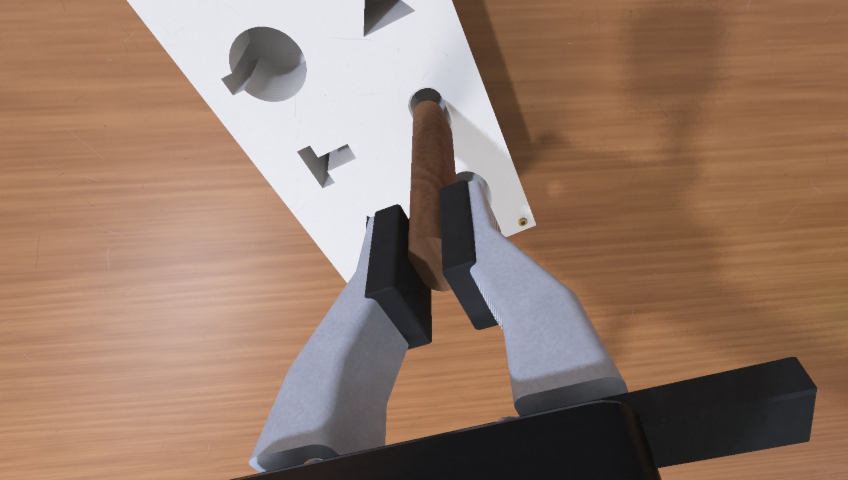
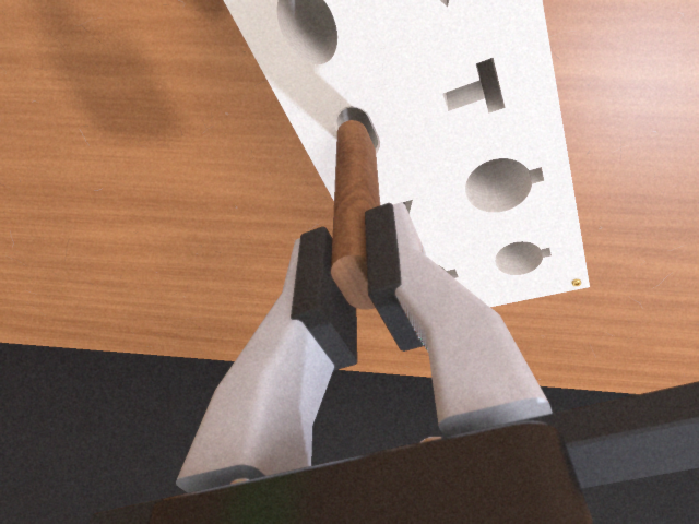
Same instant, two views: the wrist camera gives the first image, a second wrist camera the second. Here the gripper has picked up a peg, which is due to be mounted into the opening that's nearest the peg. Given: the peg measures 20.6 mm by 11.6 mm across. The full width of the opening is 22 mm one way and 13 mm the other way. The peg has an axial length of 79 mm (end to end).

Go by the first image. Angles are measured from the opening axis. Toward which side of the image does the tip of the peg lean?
Right

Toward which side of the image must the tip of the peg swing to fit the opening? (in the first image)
Left
